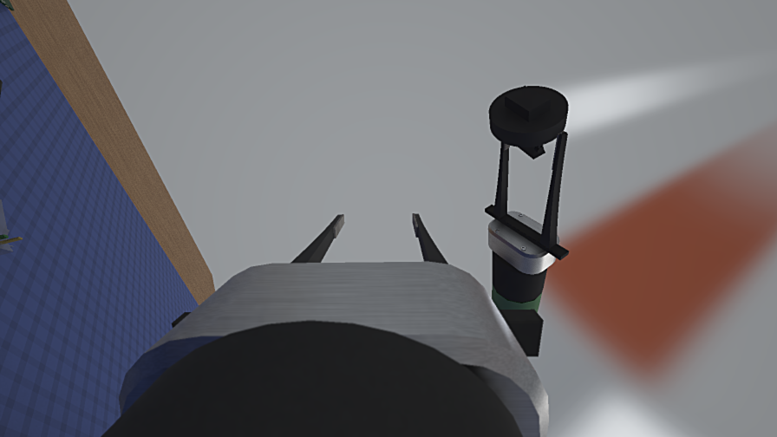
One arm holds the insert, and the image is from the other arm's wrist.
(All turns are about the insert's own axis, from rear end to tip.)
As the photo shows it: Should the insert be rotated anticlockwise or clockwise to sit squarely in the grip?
anticlockwise
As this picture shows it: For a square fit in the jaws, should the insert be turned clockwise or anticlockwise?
anticlockwise
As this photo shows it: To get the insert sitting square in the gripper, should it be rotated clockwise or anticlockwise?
anticlockwise
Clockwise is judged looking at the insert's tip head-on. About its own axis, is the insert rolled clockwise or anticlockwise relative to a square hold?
clockwise
